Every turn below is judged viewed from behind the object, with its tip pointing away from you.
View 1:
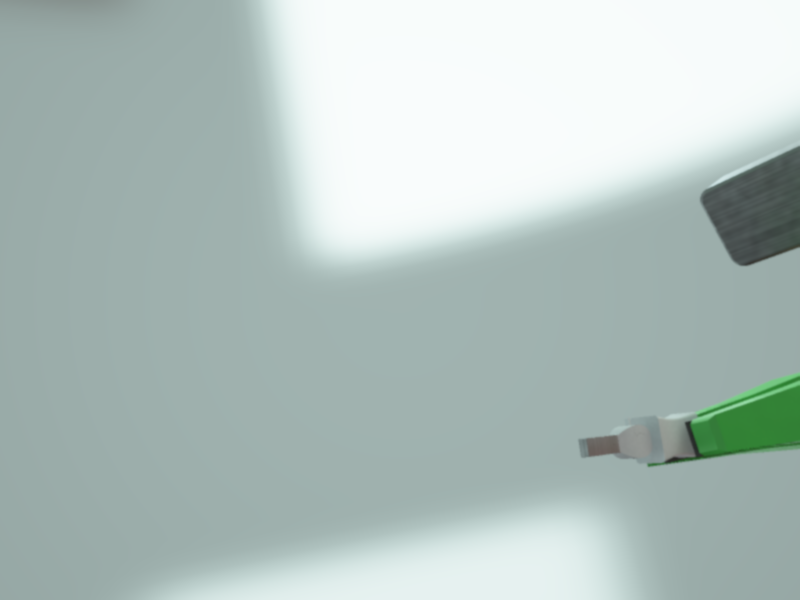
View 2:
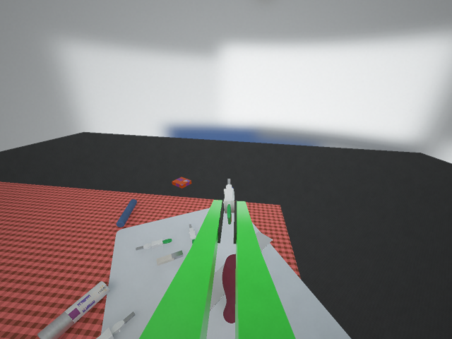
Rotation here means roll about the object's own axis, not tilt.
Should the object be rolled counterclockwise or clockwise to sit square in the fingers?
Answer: clockwise
